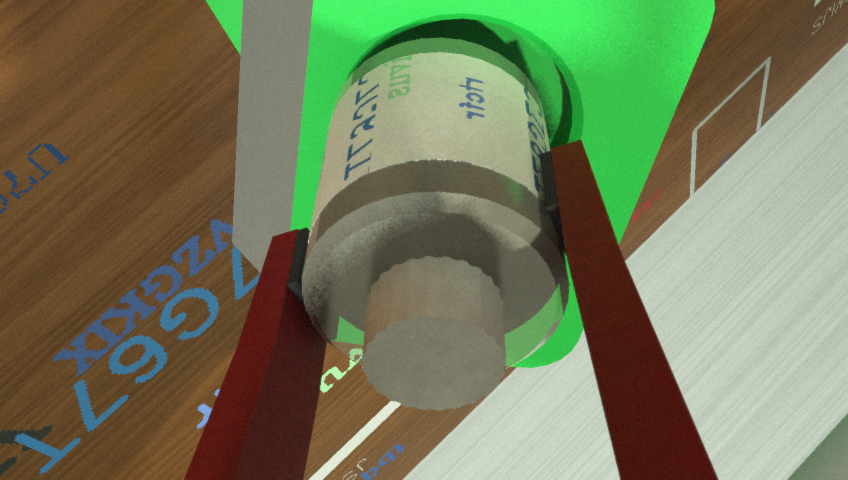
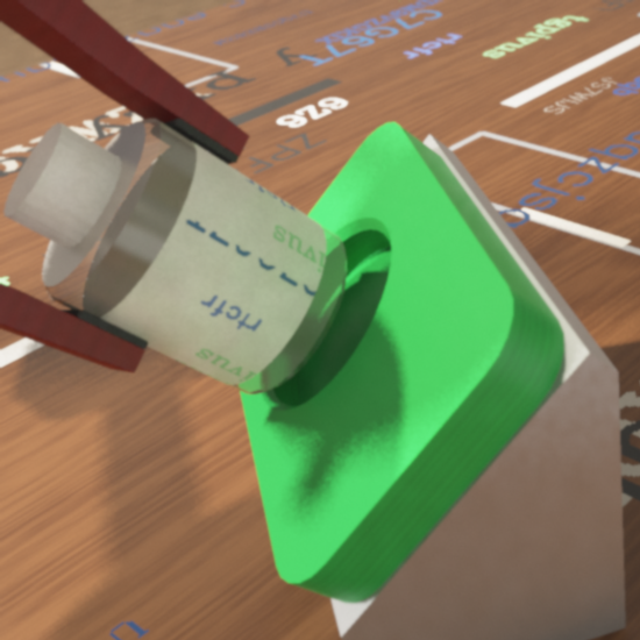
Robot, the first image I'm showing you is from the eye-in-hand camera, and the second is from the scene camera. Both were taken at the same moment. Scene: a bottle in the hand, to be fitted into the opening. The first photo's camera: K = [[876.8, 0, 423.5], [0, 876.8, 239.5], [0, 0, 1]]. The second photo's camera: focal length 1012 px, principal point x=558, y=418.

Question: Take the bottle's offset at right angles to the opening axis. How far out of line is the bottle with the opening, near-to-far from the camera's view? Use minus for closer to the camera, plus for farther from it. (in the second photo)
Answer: +3 mm
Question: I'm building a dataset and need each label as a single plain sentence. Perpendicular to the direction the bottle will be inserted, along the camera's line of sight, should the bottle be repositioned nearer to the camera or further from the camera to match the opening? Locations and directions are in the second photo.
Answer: It should be repositioned nearer to the camera.
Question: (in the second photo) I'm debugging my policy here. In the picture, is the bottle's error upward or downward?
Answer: Downward
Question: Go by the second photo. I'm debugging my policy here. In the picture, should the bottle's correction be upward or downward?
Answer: Upward
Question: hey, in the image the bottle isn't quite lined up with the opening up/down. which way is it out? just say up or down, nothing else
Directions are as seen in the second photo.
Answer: down
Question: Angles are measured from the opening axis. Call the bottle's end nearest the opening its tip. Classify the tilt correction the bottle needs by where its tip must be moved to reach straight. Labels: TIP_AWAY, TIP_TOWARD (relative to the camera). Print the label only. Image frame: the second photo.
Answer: TIP_TOWARD
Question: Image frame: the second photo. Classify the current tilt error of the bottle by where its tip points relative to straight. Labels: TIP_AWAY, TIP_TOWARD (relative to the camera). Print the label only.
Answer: TIP_AWAY
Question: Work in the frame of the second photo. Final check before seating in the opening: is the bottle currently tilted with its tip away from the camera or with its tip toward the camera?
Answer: It is tilted with its tip 2° away from the camera.
